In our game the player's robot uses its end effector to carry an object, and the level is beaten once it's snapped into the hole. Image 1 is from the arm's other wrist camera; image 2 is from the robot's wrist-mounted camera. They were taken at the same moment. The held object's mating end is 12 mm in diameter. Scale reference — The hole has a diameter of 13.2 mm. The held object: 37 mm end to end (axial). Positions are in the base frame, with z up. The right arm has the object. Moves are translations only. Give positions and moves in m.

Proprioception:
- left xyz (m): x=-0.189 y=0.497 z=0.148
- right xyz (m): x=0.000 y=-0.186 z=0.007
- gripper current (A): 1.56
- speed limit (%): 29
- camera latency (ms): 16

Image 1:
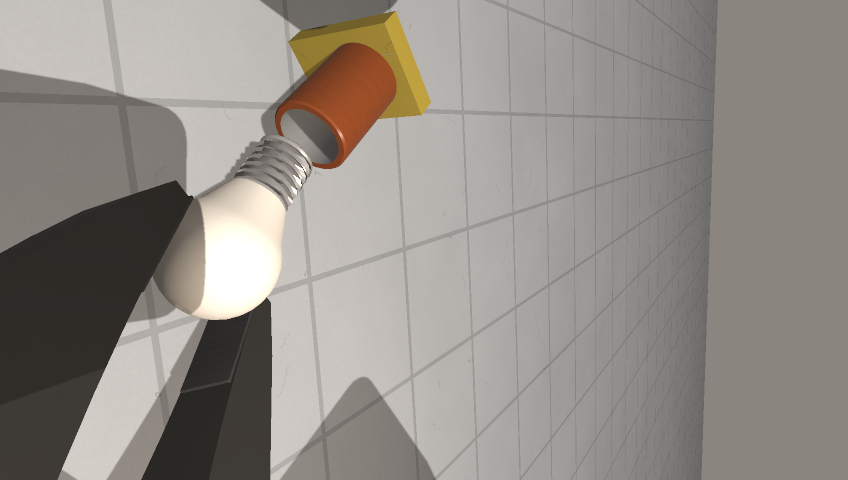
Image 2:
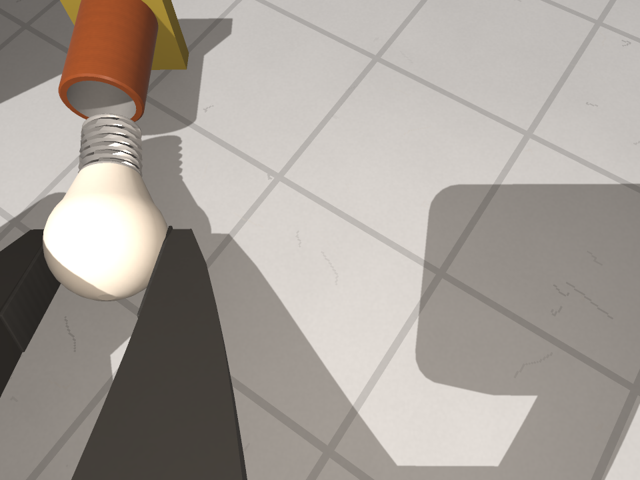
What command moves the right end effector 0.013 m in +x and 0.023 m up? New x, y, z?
x=0.013 y=-0.186 z=0.030
